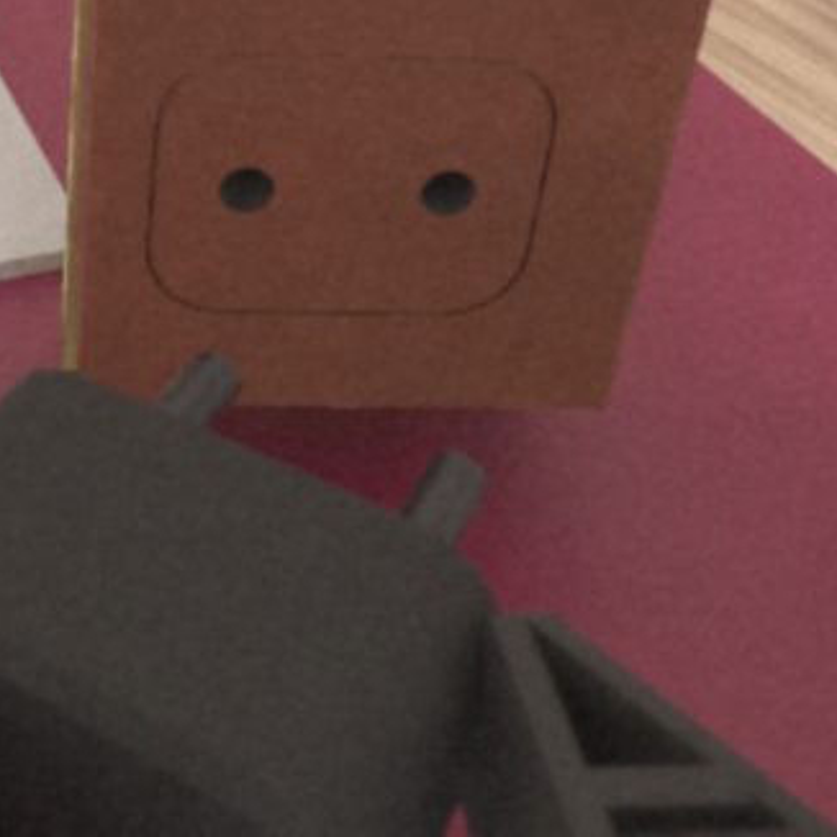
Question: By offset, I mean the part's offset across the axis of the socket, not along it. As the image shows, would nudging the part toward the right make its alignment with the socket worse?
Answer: No

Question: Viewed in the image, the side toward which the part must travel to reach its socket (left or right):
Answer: Right

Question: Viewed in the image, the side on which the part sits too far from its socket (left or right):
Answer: Left

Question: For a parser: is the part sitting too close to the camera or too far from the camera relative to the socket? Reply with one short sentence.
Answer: It is too close to the camera.

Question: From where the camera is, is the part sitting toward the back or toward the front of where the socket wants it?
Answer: front

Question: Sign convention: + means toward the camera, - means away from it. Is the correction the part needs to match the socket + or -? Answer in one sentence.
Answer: The correction is -.

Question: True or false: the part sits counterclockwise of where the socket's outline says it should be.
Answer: True.

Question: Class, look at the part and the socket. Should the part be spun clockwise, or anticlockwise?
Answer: clockwise

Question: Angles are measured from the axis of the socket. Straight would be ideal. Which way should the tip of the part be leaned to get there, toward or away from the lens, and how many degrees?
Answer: Toward the lens, 15°

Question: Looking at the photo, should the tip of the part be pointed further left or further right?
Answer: It should be pointed further left.

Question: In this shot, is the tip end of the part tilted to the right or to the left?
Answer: It's tilted to the right.

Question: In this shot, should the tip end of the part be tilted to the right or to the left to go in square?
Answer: It should be tilted to the left.
